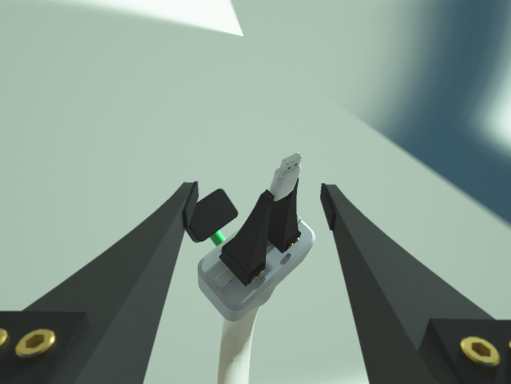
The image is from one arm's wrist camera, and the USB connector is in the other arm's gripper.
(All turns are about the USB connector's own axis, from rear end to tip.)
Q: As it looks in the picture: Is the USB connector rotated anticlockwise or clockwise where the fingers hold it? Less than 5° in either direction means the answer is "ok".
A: clockwise
